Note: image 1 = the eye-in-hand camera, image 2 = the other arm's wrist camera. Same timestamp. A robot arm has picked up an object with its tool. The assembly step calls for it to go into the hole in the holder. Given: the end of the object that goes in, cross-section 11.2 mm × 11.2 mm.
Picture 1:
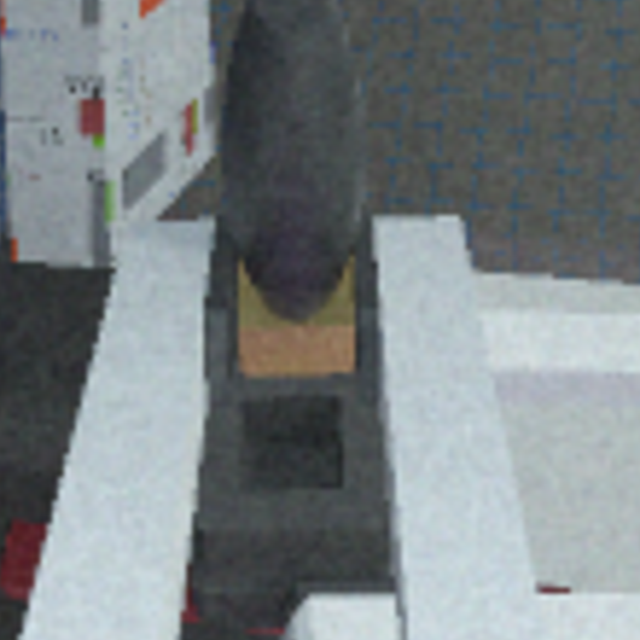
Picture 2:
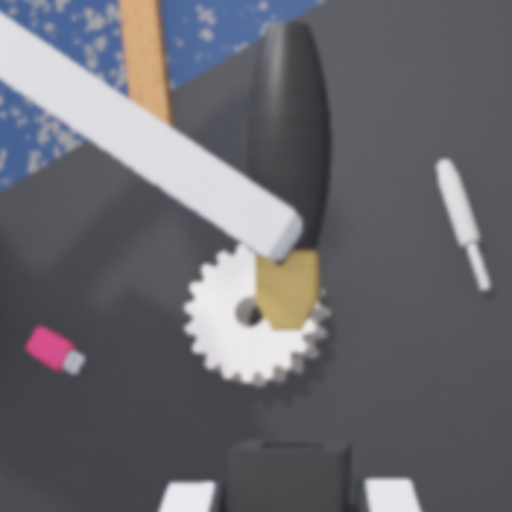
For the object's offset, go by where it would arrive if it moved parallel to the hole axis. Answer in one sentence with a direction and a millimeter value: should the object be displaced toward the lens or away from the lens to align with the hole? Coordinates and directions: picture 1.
It should be displaced 1 mm away from the lens.
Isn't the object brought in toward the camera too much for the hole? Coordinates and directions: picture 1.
Yes
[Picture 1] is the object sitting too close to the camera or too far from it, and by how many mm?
too close to the camera, 1 mm
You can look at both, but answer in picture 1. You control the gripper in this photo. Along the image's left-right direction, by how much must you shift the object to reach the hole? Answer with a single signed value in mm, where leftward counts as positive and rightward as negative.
+1 mm
